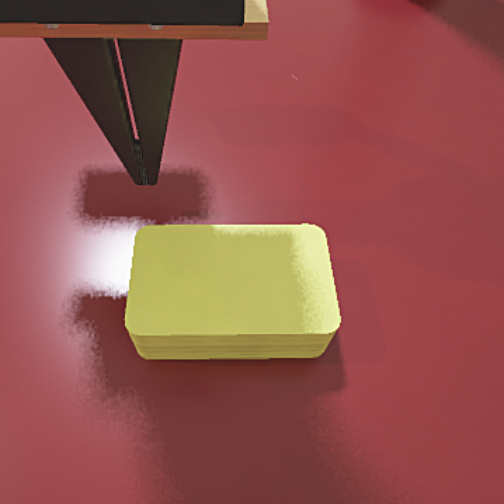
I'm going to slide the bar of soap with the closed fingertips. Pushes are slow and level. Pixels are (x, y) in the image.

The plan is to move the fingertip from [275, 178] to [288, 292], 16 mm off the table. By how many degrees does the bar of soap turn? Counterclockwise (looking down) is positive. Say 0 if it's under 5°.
-28
